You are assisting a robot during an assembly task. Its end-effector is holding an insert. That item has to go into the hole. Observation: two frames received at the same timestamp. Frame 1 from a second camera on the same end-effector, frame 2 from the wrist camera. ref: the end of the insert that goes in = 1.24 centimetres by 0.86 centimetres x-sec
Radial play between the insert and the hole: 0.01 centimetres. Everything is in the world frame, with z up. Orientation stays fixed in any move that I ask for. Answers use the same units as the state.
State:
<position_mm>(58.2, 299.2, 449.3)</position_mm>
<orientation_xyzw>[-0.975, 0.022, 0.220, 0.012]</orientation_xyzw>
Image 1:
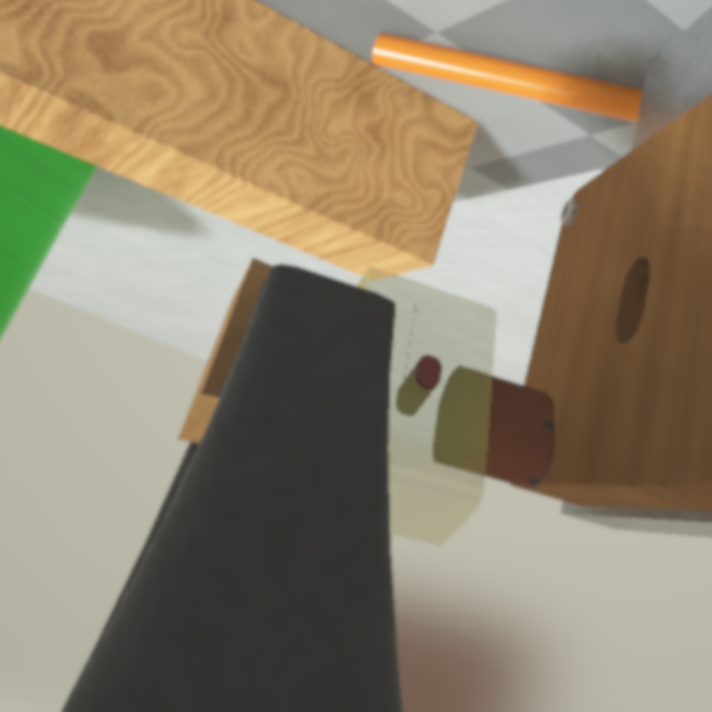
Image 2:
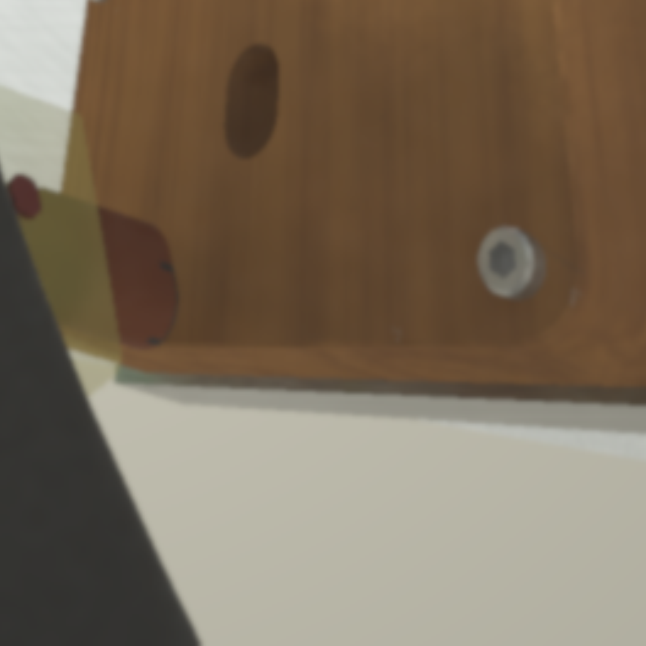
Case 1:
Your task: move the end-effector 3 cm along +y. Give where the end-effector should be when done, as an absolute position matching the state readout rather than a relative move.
(58.2, 329.2, 449.3)
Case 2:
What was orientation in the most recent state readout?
[-0.975, 0.022, 0.220, 0.012]
